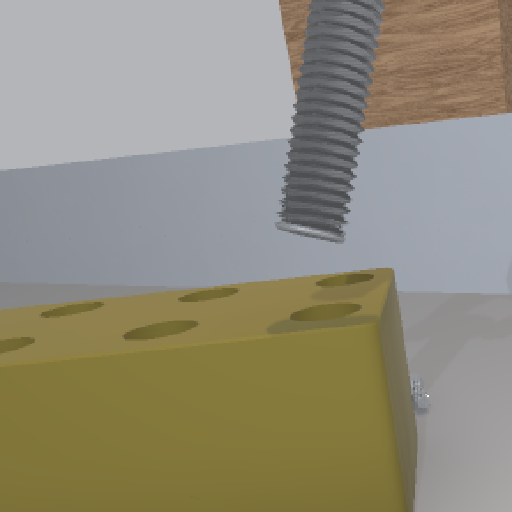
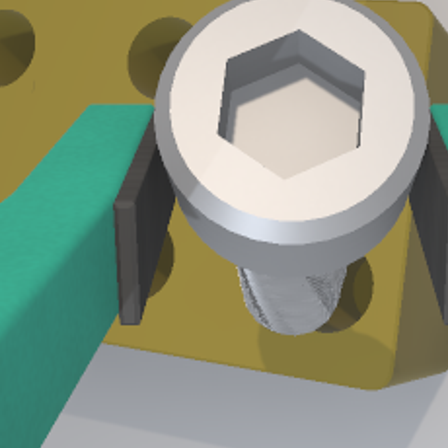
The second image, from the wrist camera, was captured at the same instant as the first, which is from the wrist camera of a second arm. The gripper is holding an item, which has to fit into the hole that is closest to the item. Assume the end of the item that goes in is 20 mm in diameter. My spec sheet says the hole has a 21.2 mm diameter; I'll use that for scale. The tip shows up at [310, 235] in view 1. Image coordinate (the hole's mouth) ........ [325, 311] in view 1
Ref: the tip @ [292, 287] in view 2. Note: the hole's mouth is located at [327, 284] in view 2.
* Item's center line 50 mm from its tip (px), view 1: [340, 49]
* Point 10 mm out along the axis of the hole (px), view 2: [313, 282]
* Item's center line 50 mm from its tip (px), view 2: [292, 222]
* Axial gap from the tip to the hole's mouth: 2.22 cm
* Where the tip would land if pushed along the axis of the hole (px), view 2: [325, 289]
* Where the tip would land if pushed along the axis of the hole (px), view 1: [324, 312]
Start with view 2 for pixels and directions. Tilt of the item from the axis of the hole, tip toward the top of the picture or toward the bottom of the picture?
Down
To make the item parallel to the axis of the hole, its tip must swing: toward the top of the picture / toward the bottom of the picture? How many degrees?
Up, 12°
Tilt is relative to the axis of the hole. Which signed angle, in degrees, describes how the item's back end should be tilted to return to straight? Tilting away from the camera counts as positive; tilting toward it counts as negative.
+19°
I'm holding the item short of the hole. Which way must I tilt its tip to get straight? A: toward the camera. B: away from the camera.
A
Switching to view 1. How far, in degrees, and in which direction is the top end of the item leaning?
20° to the right
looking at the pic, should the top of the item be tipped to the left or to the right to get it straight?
left
